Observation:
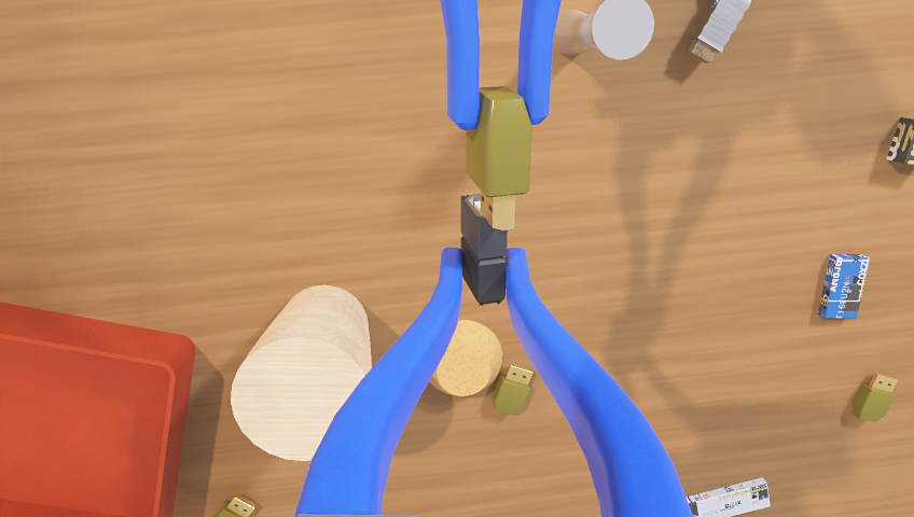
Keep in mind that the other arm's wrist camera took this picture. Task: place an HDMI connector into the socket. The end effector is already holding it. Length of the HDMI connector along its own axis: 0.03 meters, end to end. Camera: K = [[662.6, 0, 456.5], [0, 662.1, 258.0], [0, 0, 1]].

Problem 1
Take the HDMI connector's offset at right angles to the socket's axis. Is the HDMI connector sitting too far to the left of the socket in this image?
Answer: No

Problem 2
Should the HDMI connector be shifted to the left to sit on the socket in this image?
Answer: Yes

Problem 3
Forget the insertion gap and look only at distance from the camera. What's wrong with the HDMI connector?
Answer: Too close to the camera.

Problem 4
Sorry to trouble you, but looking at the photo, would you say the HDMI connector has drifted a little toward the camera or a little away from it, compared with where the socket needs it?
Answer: toward

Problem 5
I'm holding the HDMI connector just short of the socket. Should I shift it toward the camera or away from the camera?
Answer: I should shift it away from the camera.
